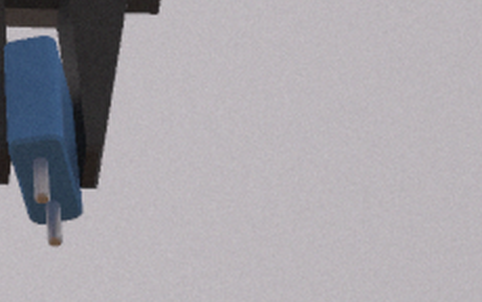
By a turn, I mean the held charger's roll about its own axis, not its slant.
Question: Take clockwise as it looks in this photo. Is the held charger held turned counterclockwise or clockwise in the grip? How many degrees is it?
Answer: 17° counterclockwise
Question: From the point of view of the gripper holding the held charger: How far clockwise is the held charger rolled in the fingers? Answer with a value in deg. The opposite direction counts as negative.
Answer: 17
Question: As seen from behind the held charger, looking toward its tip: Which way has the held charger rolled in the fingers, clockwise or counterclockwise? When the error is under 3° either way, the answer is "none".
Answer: Clockwise
